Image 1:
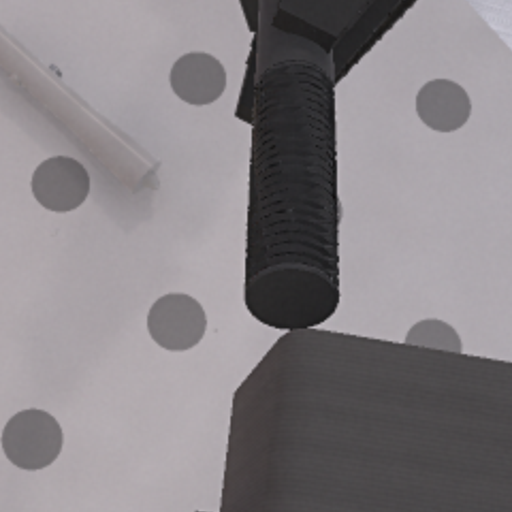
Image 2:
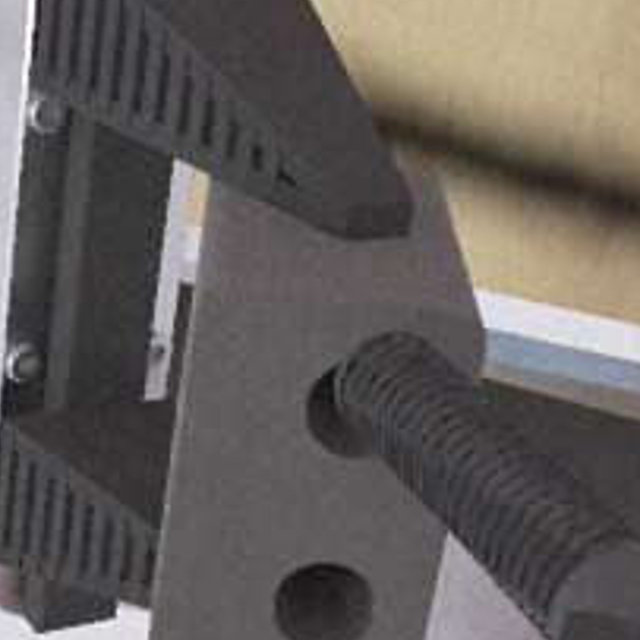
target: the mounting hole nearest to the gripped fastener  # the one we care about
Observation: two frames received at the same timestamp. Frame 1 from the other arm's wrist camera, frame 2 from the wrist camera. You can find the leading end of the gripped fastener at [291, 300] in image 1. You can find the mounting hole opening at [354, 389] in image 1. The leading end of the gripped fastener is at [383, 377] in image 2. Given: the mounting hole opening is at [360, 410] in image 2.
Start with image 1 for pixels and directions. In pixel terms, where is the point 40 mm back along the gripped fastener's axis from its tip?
[294, 69]
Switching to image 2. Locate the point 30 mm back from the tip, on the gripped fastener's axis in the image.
[572, 566]
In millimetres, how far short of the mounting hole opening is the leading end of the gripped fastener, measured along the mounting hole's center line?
8 mm
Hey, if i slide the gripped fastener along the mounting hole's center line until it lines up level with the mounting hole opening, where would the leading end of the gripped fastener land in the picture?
[377, 339]
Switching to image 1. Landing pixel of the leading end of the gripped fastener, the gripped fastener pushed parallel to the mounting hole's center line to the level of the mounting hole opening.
[283, 378]
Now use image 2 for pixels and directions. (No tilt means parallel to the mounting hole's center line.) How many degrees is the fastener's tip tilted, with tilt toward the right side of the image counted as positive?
-23°
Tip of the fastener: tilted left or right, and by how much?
Left by 23°
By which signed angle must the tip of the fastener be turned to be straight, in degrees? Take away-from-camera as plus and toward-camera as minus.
+8°
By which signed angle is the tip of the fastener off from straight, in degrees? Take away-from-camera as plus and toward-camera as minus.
-8°
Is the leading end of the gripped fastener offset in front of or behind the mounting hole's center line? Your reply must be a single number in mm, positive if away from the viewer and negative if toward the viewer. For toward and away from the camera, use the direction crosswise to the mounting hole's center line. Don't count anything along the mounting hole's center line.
-7
